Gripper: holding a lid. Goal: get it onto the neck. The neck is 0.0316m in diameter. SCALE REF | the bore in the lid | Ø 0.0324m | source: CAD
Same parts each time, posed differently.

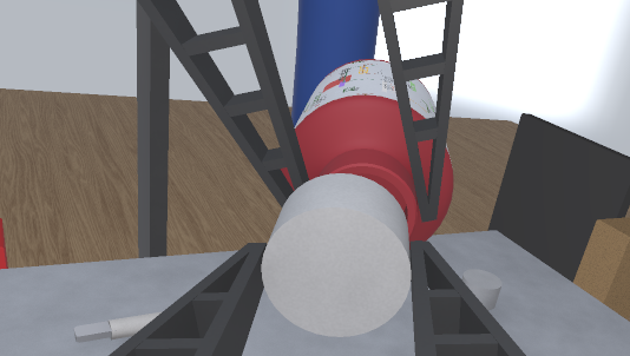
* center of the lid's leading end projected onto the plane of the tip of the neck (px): (345, 219)
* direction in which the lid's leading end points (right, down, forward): [-0.02, -0.48, 0.88]

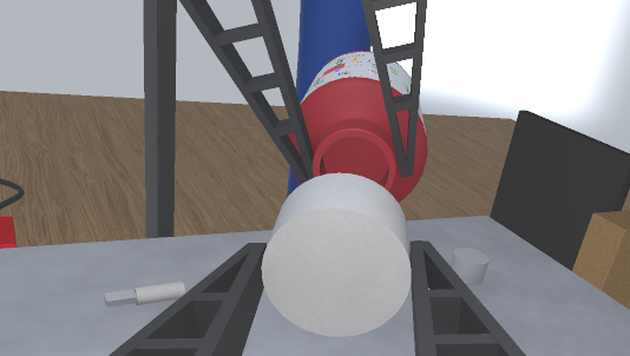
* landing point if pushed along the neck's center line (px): (354, 162)
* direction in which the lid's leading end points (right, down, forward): [-0.04, -0.49, 0.87]

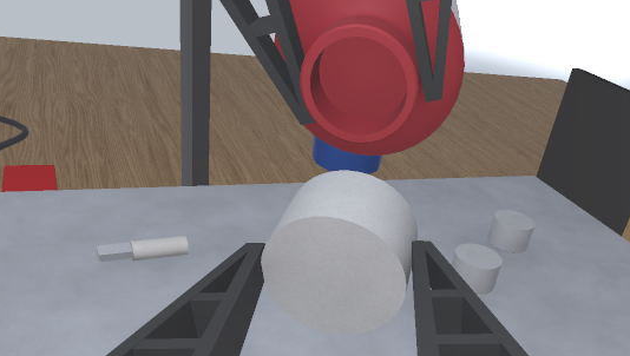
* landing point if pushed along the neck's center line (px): (359, 205)
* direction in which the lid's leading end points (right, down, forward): [0.14, -0.59, 0.80]
